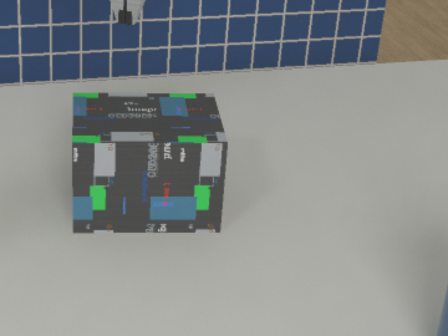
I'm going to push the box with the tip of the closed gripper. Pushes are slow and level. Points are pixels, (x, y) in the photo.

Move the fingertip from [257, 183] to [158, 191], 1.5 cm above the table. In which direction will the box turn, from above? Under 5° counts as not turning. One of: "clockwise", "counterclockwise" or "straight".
clockwise
